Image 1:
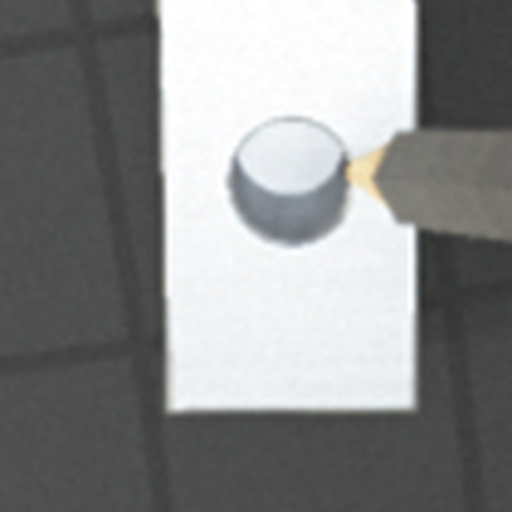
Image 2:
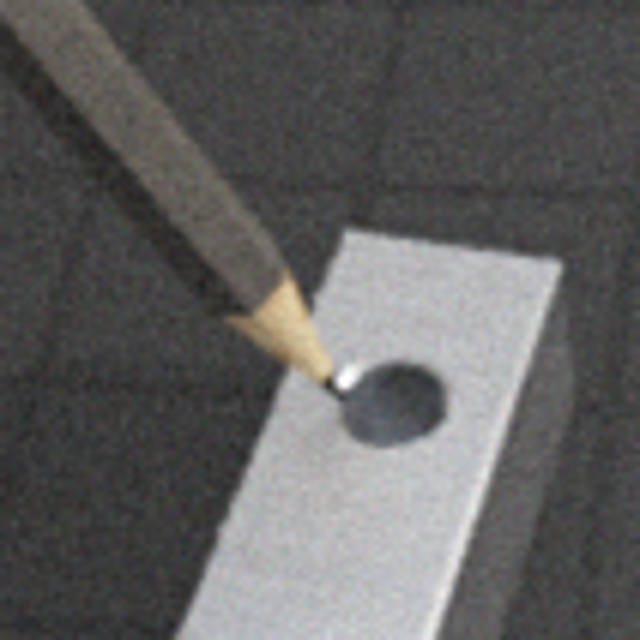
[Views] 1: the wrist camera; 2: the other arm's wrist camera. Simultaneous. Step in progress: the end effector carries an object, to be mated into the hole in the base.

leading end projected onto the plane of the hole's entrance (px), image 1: (344, 170)
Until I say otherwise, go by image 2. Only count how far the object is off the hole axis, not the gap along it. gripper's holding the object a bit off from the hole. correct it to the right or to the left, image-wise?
to the right
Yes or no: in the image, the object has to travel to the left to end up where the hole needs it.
No
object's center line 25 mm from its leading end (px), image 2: (216, 247)
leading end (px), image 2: (342, 398)
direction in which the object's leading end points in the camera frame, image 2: [0.38, 0.53, 0.76]
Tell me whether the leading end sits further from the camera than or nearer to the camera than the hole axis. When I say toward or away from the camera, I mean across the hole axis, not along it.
further
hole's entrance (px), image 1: (291, 182)
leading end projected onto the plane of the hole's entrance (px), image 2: (342, 400)
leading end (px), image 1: (344, 171)
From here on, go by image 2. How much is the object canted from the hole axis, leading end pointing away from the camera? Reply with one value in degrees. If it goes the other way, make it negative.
+1
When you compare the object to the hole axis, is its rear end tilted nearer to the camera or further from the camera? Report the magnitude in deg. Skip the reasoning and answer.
nearer, 1°
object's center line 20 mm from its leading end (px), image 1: (422, 176)
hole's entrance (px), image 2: (392, 400)
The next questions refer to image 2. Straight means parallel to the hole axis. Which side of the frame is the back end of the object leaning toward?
Left
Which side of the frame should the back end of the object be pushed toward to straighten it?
Right
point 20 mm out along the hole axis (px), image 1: (293, 231)
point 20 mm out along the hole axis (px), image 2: (366, 257)
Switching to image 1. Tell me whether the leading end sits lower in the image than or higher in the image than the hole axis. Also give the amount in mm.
higher, 1.3 mm
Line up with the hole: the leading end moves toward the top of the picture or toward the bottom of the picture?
down
